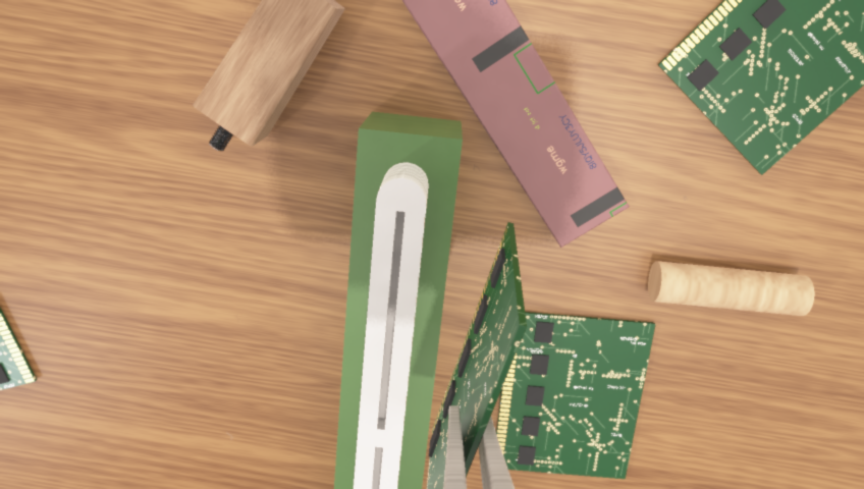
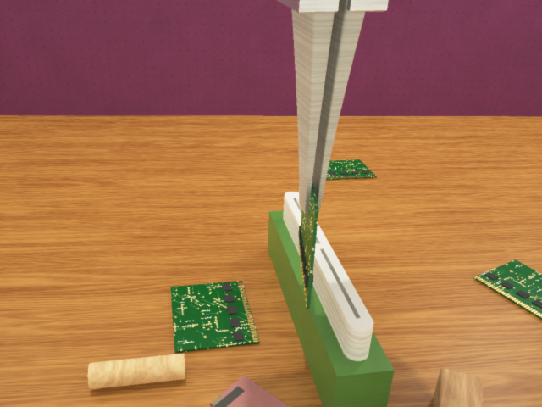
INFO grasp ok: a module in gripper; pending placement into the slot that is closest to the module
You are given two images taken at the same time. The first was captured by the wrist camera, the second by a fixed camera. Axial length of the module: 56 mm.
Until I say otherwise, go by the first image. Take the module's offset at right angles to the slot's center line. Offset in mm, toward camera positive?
4.0 mm
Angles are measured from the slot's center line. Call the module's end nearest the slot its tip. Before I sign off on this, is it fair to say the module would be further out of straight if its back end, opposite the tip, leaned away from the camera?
Yes
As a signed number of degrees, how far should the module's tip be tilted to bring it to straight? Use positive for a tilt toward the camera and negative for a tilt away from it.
-5°
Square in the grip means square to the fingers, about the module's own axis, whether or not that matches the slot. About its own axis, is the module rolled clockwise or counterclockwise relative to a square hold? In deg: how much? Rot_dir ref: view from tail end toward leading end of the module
16 deg clockwise
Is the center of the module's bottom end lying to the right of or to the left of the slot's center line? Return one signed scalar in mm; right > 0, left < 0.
23.5
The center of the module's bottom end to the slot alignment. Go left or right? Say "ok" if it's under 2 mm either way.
left
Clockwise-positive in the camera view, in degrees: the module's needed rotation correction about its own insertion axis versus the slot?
-11°
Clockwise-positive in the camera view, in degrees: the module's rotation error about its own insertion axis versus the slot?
11°
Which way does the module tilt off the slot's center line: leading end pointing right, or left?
right
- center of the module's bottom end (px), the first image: (470, 332)
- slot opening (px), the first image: (390, 326)
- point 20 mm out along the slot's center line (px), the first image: (384, 357)
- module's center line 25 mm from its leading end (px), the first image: (469, 382)
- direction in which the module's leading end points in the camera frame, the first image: [0.06, -0.39, 0.92]
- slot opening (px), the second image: (338, 279)
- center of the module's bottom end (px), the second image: (303, 274)
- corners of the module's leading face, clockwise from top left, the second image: (298, 248), (301, 248), (309, 307), (306, 307)
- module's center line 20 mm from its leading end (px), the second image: (306, 243)
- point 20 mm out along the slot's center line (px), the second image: (341, 251)
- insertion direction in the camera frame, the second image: [-0.04, 0.90, 0.44]
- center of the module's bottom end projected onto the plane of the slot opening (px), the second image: (302, 287)
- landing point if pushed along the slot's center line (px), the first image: (469, 319)
